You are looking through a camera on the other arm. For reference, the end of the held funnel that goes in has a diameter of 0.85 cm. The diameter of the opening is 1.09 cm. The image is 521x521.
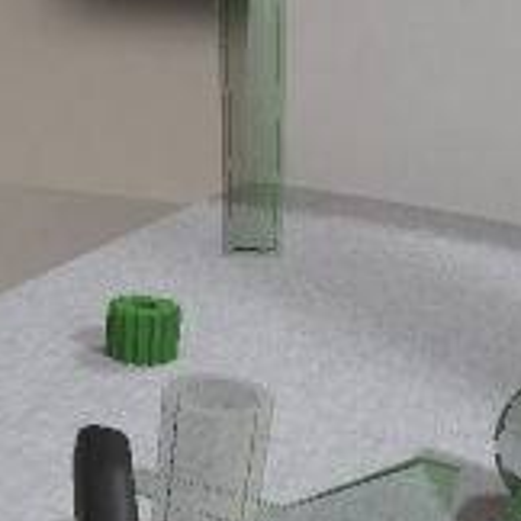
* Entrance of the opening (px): (218, 393)
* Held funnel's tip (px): (252, 256)
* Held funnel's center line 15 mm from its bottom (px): (253, 129)
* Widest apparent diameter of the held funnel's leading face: 58 px
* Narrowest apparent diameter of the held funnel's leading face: 4 px
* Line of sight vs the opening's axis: 68 deg
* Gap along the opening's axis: 21 mm
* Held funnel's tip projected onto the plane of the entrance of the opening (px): (233, 422)
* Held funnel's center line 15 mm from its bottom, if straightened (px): (263, 127)

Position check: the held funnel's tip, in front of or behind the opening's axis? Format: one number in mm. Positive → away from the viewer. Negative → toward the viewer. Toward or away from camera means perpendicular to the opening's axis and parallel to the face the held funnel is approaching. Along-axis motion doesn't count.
-9

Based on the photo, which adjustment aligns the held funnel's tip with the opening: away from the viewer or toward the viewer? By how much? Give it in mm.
9 mm away

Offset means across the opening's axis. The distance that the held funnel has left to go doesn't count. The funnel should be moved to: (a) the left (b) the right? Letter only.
a

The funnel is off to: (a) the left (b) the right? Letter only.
b

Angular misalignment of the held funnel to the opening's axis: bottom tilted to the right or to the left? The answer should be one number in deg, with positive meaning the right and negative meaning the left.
4

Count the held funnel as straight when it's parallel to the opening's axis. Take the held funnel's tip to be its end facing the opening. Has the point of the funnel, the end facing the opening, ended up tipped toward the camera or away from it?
Toward the camera

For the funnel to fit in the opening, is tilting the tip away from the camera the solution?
Yes
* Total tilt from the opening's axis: 17 deg
